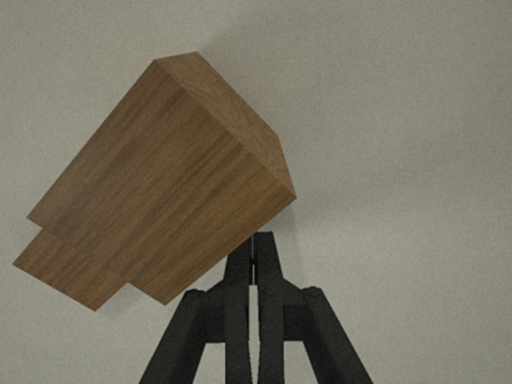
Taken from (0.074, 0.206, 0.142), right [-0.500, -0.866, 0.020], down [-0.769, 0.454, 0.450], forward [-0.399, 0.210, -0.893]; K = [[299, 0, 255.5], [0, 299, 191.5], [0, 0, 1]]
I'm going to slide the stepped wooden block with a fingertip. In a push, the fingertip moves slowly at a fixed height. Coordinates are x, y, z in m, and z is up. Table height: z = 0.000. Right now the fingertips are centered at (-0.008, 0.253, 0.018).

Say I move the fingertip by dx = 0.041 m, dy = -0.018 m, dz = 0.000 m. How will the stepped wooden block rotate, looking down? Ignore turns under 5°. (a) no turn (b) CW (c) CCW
c

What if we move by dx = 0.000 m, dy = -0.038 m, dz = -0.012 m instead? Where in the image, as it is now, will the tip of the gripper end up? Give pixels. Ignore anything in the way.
(315, 202)
